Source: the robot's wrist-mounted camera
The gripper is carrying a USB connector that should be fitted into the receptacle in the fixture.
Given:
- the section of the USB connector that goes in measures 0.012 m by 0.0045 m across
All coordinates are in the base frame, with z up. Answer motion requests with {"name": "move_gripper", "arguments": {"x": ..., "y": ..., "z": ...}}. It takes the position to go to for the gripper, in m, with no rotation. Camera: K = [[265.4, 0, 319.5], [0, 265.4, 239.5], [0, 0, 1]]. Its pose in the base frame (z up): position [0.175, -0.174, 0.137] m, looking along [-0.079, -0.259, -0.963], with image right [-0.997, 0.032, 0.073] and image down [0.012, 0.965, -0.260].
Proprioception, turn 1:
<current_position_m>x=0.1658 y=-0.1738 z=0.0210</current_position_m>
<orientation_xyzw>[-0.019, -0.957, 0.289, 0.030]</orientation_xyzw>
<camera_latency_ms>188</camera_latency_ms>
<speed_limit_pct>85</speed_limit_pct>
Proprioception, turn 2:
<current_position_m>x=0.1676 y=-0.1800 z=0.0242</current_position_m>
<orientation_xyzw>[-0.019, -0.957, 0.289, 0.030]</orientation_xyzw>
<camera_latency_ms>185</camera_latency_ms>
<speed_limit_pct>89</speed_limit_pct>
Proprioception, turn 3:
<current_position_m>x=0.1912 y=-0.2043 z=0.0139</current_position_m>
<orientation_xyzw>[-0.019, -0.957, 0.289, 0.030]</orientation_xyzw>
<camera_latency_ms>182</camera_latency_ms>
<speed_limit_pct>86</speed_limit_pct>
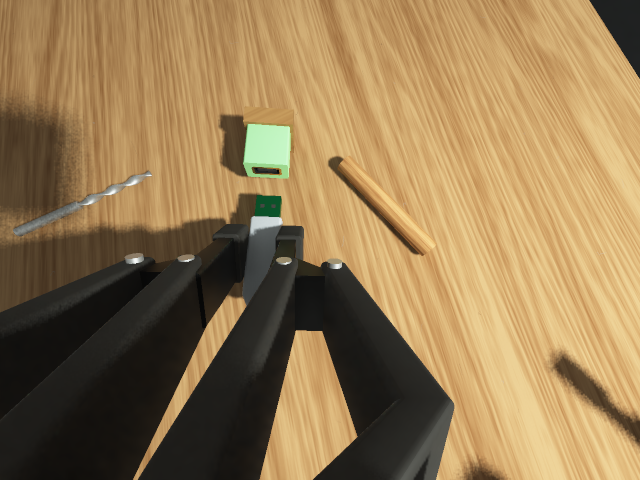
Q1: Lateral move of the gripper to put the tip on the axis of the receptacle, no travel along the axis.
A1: {"name": "move_gripper", "arguments": {"x": 0.1933, "y": -0.2044, "z": 0.0157}}
